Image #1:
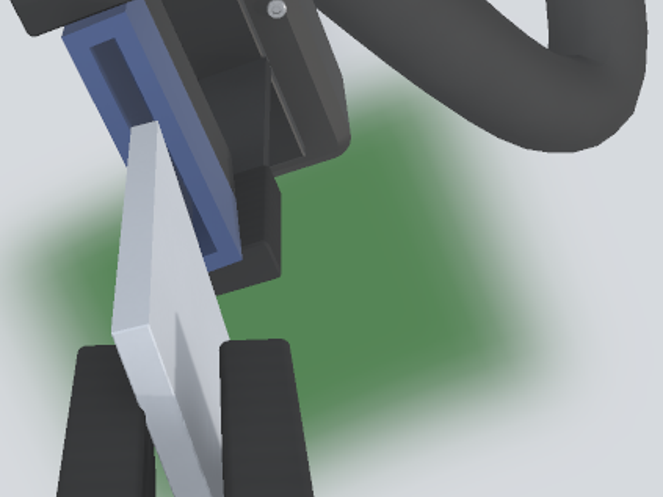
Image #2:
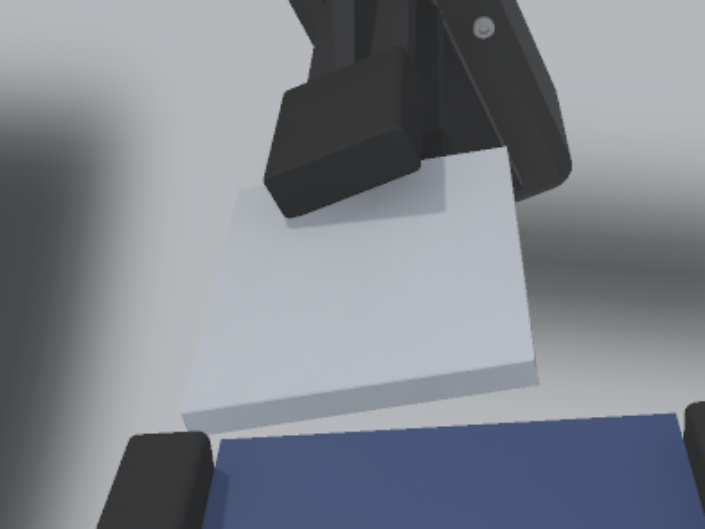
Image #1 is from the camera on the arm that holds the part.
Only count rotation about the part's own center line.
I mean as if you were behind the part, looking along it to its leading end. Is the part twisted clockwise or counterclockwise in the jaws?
Counterclockwise

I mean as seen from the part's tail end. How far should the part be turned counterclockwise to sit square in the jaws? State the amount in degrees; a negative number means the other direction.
-14

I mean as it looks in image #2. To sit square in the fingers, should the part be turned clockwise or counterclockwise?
Counterclockwise
